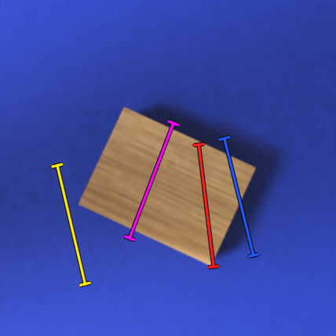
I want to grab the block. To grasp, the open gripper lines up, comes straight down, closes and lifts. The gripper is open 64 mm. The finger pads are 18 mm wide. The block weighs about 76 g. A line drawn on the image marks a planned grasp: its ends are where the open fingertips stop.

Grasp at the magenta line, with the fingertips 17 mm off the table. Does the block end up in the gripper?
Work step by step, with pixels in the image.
Open fingertips: (129, 238) and (173, 123)
Way in: clear.
The fingers overlap it by 16 mm from their tips.
Width at the pads: 54 mm
Once gripped, the pads press on it head-on.
Weight: about 76 g
Center of mass: (167, 187), 9 mm horizontally from the middle of where it's gripped
The pads can hold that.
Answer: Yes.
